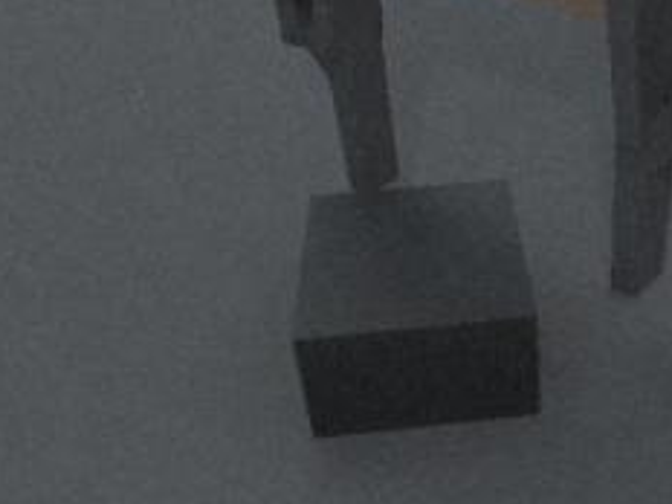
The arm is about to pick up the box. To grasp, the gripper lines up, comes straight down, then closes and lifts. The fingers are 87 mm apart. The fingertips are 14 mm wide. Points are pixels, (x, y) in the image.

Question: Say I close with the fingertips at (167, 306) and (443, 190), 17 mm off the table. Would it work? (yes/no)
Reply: no
